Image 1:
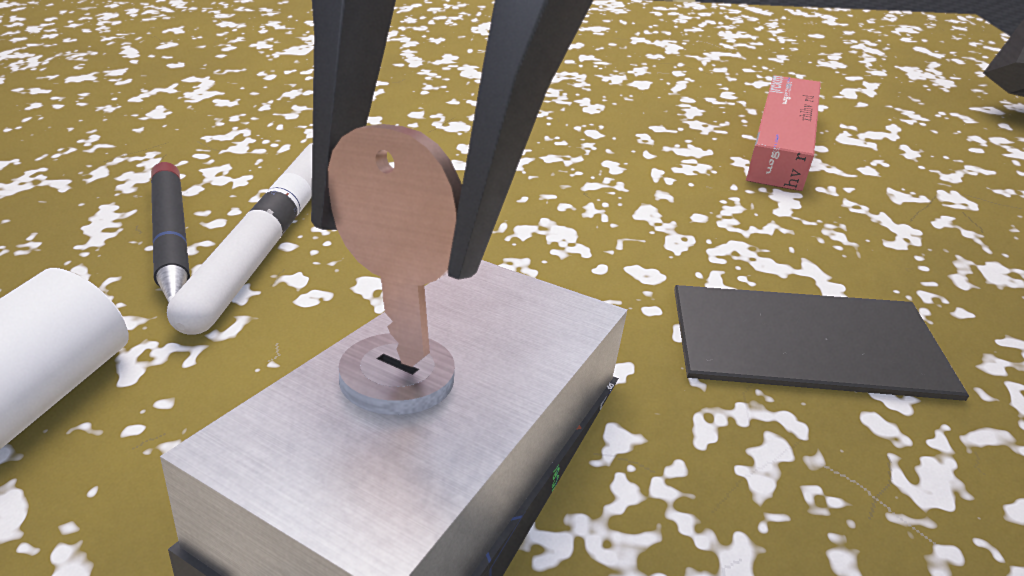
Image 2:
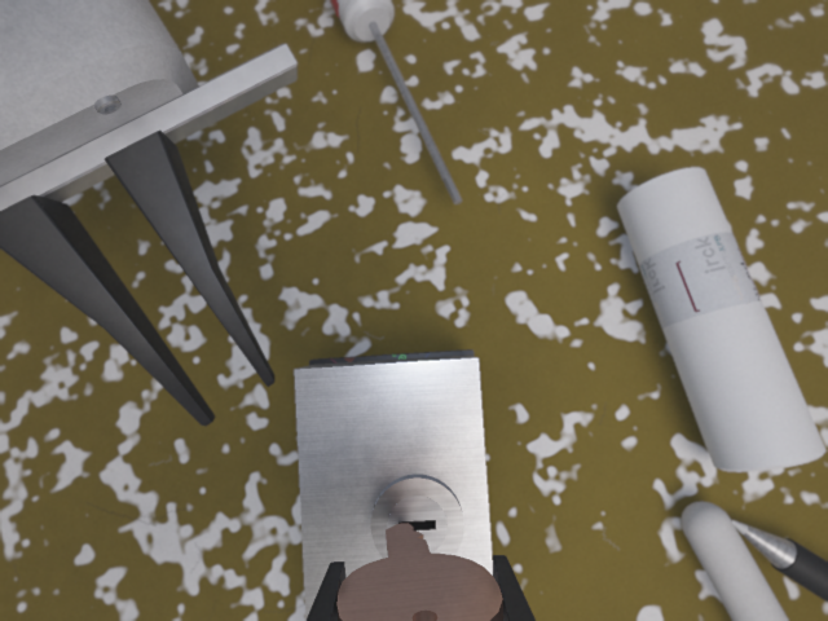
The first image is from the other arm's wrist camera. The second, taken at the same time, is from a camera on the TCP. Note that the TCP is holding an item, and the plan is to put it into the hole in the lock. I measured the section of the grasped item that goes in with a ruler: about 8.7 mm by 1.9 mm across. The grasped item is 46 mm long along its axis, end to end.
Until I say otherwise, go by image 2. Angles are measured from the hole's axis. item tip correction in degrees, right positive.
7
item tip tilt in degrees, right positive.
-7
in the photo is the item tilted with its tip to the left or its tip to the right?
left
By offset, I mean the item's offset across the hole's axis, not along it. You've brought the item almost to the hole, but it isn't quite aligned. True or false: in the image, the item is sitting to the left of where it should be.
True
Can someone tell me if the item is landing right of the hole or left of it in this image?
It's landing left of it.
